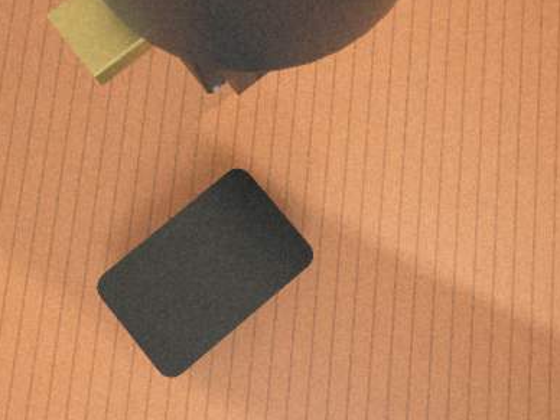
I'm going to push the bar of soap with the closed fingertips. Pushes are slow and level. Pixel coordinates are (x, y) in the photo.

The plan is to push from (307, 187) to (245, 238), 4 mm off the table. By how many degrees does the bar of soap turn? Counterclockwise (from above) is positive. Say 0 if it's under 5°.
0
